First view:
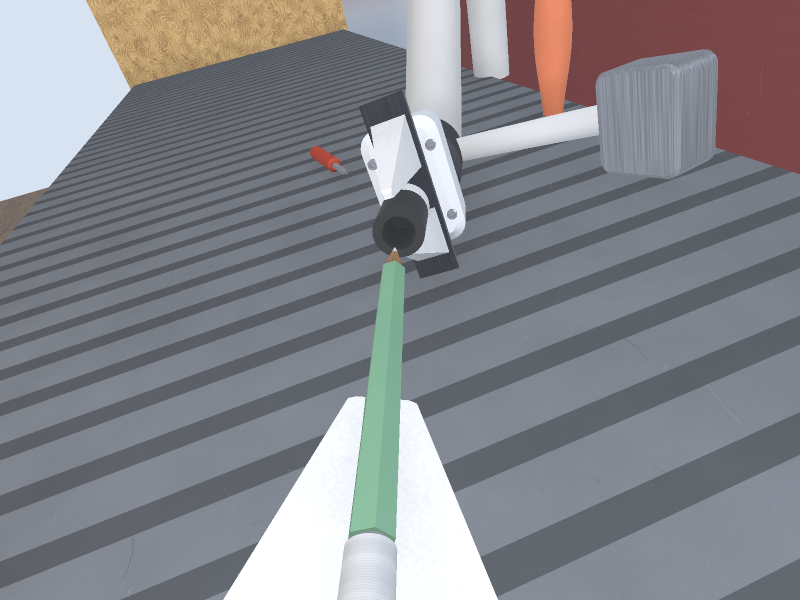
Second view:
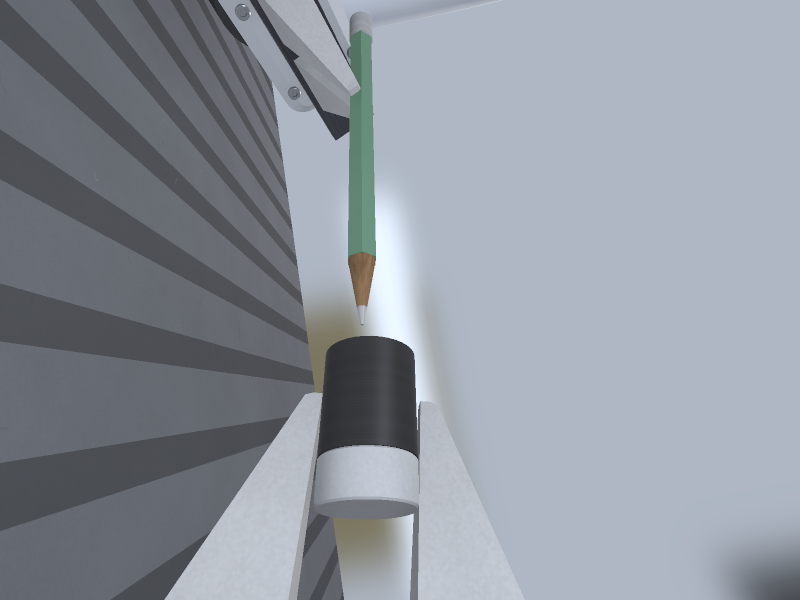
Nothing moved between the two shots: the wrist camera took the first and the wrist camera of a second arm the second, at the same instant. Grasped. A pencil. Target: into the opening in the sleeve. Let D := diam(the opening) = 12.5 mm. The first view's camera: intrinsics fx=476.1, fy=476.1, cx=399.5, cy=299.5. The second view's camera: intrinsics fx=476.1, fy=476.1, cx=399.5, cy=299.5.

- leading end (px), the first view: [394, 248]
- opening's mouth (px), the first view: [398, 233]
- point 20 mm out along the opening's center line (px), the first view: [391, 256]
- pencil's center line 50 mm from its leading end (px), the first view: [388, 329]
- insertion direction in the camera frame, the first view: [0.10, -0.49, 0.86]
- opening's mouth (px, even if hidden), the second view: [370, 357]
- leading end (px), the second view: [362, 324]
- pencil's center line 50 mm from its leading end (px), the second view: [361, 164]
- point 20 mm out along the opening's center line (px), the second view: [372, 282]
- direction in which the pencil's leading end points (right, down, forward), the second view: [0.04, 0.87, -0.50]
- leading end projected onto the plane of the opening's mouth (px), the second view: [360, 359]
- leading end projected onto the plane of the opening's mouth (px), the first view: [397, 238]

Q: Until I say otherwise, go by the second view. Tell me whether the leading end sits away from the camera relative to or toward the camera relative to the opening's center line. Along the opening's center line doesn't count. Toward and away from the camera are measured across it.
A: away

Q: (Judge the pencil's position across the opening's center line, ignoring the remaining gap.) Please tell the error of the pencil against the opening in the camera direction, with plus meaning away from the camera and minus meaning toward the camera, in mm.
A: +1.0 mm

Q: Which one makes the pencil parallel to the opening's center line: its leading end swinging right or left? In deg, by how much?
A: left, 2 deg

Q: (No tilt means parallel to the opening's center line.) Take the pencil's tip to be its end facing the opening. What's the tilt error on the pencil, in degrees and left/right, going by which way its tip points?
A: 2° right

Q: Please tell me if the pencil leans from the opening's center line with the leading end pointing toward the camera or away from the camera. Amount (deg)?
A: away, 4 deg

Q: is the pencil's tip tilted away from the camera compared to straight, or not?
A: yes
